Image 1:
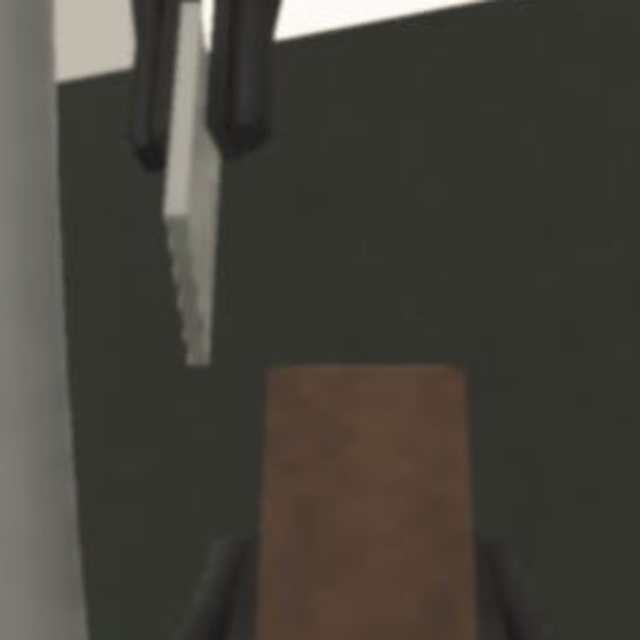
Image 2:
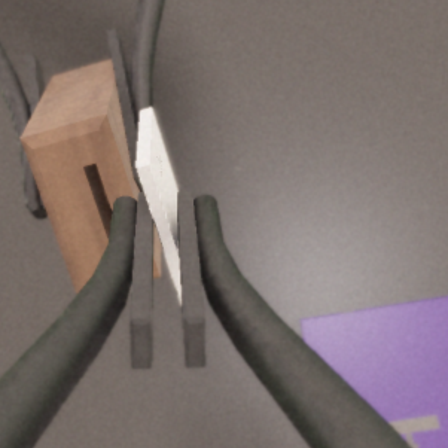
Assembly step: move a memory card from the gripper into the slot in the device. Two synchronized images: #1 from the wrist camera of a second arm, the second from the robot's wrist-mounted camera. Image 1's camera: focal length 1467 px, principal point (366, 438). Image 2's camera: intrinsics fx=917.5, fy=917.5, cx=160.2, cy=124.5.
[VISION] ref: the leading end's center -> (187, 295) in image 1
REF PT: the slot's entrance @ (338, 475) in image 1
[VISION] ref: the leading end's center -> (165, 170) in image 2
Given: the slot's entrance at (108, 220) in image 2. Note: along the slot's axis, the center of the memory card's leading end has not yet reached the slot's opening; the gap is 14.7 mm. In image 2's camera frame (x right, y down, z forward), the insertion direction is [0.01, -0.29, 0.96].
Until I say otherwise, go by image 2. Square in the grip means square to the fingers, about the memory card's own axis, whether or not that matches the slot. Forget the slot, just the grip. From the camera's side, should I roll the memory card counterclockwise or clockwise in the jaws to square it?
clockwise

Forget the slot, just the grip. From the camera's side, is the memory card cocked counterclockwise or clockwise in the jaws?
counterclockwise

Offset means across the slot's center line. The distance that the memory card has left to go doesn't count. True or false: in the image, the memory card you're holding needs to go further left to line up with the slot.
True

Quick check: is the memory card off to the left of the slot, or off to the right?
It's off to the right.

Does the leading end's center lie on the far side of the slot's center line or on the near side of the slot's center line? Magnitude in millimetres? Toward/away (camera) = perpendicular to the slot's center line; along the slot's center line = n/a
17 mm to the near side

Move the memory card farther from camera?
Yes

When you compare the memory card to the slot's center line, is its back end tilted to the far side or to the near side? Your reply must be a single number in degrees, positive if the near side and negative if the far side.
1
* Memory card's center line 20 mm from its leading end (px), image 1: (197, 158)
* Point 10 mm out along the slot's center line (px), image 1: (339, 399)
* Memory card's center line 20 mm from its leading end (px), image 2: (166, 209)
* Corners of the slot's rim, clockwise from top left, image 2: (82, 166), (95, 163), (132, 271), (120, 275)
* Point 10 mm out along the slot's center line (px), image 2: (104, 240)
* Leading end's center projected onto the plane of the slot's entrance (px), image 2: (165, 145)
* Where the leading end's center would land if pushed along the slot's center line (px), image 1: (176, 408)

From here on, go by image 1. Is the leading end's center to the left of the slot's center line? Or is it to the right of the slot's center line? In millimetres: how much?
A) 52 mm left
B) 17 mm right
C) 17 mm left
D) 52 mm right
C
